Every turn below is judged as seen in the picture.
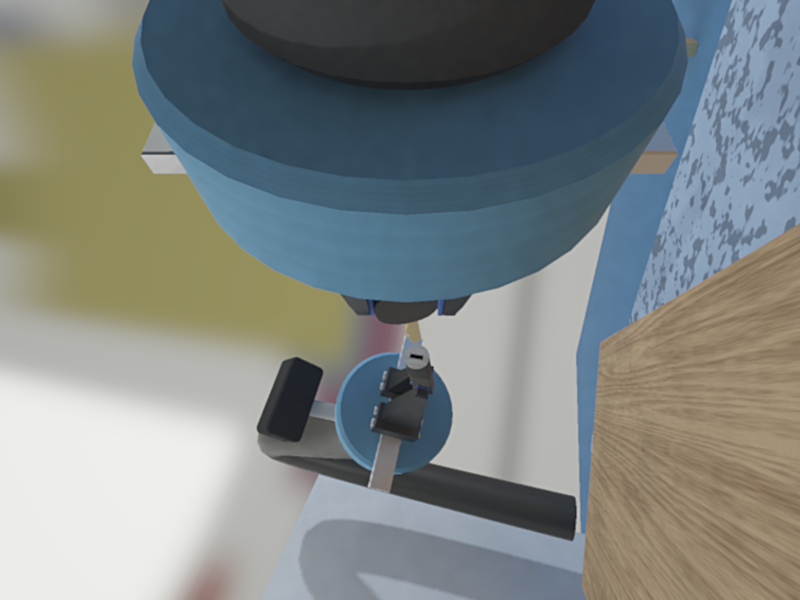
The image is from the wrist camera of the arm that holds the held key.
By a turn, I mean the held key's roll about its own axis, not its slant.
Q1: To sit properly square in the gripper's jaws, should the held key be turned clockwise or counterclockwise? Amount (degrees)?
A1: 10 deg clockwise
